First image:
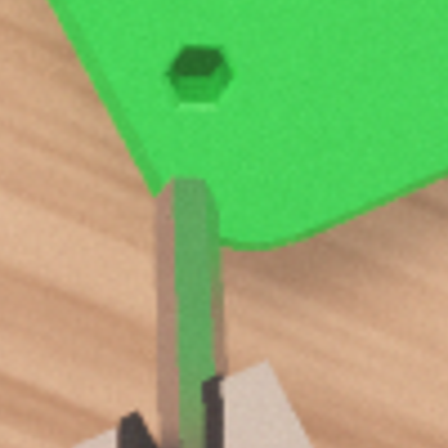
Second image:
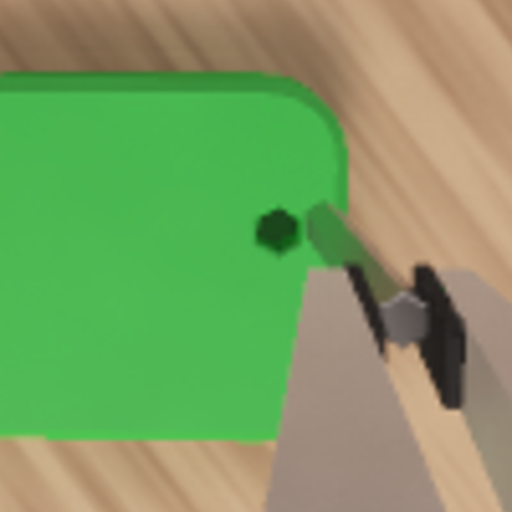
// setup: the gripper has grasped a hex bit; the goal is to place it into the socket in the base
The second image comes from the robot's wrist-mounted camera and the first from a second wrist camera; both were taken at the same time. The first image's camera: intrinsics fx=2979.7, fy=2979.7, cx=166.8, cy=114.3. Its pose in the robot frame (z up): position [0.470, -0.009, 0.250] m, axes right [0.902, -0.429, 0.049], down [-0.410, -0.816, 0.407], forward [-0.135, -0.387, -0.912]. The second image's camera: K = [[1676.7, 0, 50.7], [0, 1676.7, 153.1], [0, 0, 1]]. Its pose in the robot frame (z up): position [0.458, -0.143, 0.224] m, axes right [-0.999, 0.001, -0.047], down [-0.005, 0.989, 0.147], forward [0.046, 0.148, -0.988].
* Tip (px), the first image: (186, 200)
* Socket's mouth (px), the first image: (200, 77)
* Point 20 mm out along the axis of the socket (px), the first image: (215, 180)
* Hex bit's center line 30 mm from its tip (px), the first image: (193, 390)
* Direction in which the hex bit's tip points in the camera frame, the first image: [-0.01, -0.42, 0.91]
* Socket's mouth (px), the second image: (278, 231)
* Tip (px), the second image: (322, 222)
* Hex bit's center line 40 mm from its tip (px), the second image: (390, 305)
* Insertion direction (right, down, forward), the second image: [0.05, -0.15, 0.99]
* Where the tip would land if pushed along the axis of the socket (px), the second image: (310, 201)
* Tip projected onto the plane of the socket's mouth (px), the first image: (177, 132)

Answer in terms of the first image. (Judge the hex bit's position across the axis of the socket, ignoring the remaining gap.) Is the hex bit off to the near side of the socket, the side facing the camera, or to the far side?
far

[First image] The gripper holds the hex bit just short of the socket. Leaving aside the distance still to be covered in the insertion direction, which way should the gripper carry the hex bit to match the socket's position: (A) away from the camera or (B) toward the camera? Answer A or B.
B

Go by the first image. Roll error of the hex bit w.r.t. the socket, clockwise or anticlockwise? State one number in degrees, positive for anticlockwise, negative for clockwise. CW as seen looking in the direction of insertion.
0

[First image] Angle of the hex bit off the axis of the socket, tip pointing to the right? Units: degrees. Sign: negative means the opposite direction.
2

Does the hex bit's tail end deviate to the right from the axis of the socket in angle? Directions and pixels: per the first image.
No

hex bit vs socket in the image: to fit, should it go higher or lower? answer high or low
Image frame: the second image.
low

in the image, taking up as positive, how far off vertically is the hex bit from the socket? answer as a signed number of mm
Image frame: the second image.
+3.7 mm

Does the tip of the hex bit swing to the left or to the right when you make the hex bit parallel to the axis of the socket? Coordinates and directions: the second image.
Right

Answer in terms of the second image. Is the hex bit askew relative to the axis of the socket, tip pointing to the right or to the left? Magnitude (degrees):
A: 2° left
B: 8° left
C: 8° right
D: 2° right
A
